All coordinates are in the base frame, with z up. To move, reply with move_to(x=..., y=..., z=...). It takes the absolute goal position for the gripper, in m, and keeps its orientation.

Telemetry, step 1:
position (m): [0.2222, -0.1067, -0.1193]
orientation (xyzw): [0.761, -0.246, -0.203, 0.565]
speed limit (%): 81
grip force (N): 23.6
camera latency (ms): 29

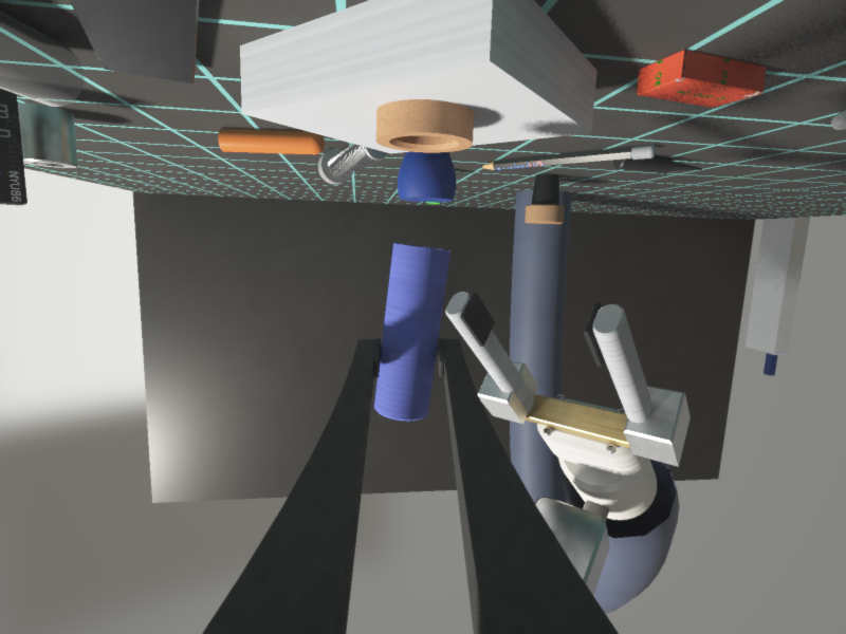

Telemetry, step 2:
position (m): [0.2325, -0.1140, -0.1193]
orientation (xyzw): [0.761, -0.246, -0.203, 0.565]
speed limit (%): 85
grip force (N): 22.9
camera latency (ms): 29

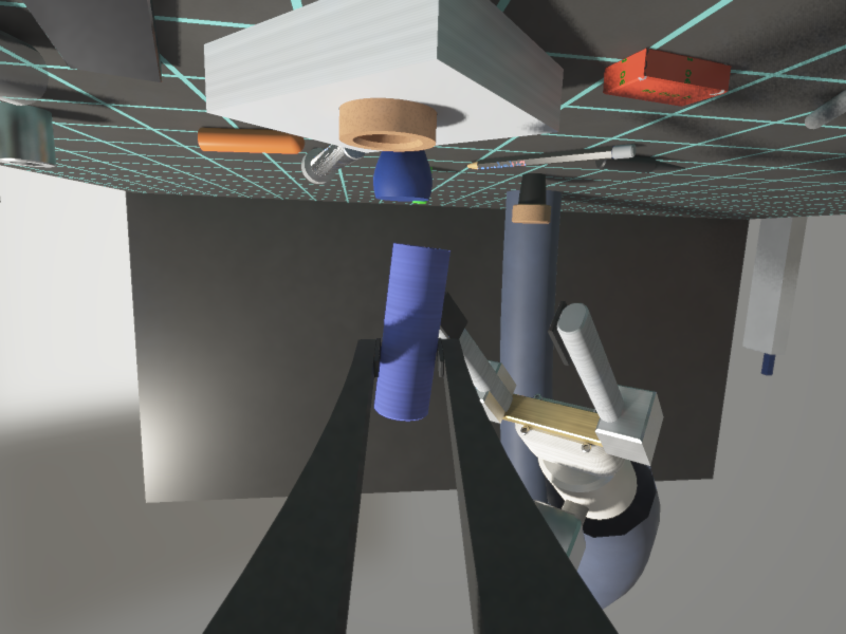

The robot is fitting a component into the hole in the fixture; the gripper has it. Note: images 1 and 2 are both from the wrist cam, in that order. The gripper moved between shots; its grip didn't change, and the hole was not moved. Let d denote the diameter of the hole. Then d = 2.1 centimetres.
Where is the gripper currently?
[0.2325, -0.1140, -0.1193]
